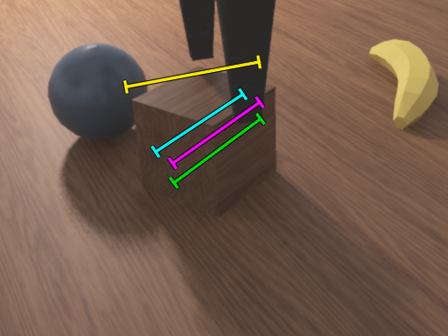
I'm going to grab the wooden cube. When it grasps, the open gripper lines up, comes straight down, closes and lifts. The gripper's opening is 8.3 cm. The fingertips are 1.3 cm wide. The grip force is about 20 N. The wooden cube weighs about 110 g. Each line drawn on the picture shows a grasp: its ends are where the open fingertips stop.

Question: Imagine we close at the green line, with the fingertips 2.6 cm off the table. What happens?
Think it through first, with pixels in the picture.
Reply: Open fingertips: (173, 182) and (260, 118)
Way in: clear.
The fingers overlap it by 3.0 cm from their tips.
Width at the pads: 5.6 cm
Once gripped, the pads press on it head-on.
Weight: about 110 g
Center of mass: (208, 137), 1.1 cm horizontally from the middle of where it's gripped
The pads can hold that.
Answer: It's held firmly, and lifts cleanly.
